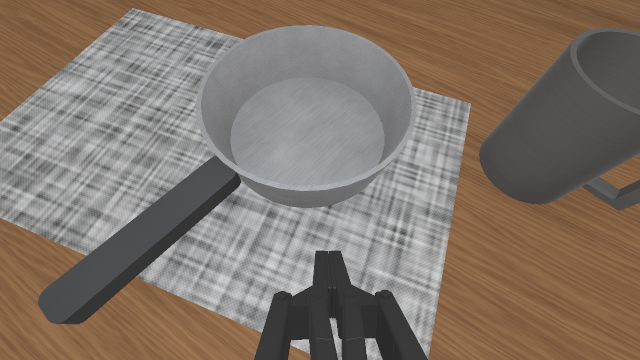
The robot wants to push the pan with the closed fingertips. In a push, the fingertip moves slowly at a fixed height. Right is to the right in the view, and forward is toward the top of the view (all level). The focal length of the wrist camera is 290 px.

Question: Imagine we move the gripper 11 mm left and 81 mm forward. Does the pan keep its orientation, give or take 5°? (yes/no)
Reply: yes

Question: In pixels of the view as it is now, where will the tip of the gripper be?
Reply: [311, 146]

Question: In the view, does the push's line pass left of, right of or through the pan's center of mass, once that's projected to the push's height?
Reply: Through it
